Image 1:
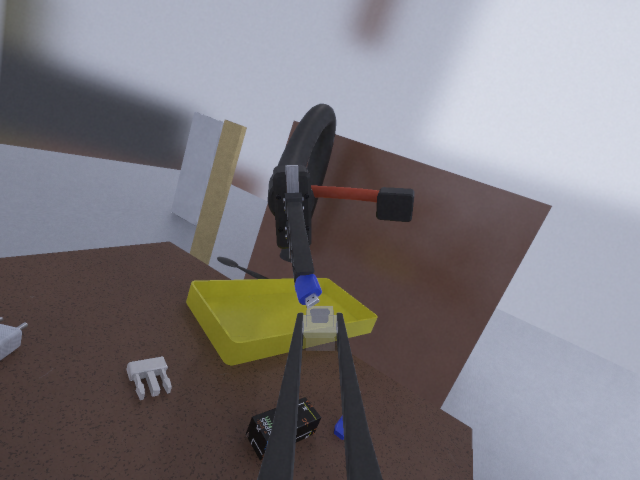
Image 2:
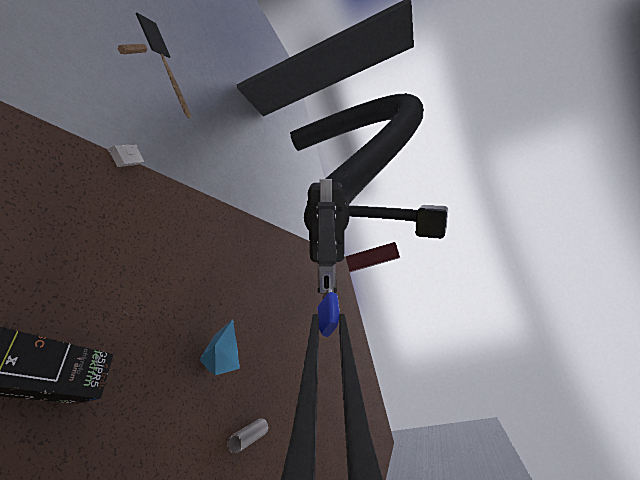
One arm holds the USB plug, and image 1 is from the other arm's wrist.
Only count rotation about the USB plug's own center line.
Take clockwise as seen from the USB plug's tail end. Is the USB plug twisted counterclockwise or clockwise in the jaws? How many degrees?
Clockwise, 32°
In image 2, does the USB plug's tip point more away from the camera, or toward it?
Away
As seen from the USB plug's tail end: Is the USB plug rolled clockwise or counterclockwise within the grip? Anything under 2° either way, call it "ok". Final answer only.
Clockwise
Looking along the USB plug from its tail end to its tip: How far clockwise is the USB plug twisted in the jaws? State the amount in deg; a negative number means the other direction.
32
